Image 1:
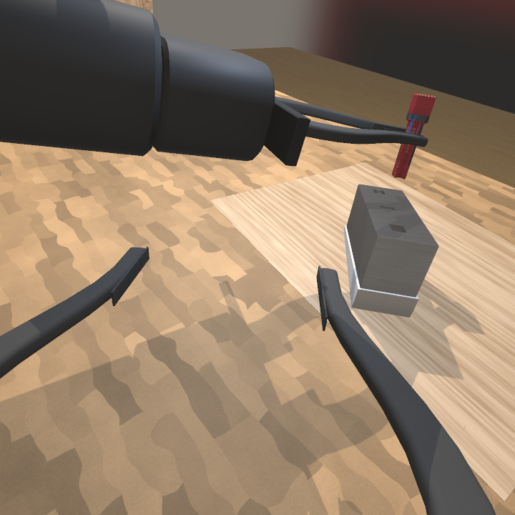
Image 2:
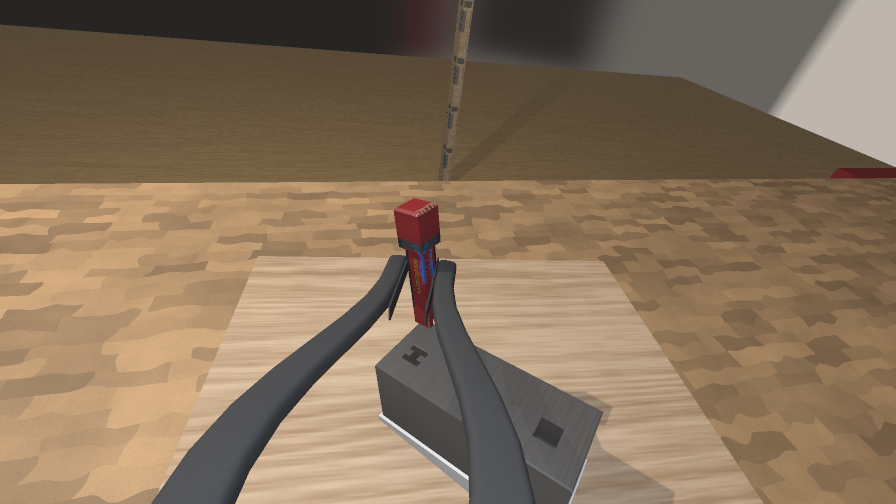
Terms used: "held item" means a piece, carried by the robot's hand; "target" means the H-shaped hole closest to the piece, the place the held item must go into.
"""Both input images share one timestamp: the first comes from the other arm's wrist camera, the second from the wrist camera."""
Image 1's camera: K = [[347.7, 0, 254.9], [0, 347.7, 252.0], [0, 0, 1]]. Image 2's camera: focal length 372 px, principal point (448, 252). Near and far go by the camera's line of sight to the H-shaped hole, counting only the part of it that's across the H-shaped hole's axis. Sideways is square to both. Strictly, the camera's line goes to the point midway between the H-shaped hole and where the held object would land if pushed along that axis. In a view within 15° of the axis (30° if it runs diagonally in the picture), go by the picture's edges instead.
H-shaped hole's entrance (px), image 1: (379, 191)
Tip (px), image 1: (398, 177)
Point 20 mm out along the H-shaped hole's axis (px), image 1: (387, 165)
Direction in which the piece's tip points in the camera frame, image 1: [-0.14, 0.88, 0.45]
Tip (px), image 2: (428, 320)
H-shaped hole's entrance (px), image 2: (415, 354)
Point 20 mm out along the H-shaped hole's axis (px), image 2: (413, 322)
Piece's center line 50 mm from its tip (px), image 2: (417, 219)
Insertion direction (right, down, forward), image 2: [0.00, 0.82, 0.57]
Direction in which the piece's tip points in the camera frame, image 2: [0.06, 0.85, 0.52]
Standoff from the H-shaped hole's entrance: 12.9 mm
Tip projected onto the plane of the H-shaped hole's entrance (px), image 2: (429, 340)
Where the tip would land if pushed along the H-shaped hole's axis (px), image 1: (392, 193)
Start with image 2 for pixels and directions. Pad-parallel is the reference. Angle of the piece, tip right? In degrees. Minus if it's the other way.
+7.3
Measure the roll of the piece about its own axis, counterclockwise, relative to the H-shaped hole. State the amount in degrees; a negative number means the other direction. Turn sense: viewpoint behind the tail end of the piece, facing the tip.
-1.5
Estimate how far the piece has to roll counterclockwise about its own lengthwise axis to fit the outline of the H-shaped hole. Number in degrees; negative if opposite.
+1.5
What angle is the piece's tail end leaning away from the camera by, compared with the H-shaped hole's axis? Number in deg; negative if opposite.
+3.6
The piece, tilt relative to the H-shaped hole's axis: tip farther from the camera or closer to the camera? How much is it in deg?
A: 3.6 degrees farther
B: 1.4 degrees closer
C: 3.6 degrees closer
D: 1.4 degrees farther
C
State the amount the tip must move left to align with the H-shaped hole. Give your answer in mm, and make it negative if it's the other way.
+6.6
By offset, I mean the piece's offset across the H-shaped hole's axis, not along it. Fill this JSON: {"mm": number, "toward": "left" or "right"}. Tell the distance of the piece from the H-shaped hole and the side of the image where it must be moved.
{"mm": 6.6, "toward": "left"}
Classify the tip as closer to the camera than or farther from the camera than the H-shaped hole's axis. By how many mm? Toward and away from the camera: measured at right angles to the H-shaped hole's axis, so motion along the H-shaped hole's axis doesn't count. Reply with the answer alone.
Farther, 7.6 mm
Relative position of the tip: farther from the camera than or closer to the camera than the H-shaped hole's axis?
Farther
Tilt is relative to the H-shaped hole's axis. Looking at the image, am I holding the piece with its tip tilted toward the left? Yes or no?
No
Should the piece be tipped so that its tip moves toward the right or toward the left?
Its tip should move toward the left.
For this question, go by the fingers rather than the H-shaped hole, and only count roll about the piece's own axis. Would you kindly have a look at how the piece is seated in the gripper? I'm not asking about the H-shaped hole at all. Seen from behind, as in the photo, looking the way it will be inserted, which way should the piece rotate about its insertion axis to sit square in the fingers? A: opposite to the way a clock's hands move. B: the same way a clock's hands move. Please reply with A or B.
A
